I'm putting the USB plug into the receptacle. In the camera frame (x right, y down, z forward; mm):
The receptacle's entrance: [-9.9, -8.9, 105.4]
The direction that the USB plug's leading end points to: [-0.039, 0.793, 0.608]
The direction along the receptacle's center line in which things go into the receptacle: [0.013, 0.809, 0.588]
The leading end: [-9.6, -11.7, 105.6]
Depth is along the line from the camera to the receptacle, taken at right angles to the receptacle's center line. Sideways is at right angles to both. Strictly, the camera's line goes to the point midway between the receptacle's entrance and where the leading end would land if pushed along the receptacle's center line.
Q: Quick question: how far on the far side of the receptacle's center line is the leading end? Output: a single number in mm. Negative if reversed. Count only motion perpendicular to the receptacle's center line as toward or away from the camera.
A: 1.7

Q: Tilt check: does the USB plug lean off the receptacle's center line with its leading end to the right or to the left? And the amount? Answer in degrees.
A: 3° left

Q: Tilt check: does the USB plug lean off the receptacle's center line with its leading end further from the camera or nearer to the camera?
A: further

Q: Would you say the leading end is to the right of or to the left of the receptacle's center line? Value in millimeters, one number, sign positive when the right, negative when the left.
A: 0.5
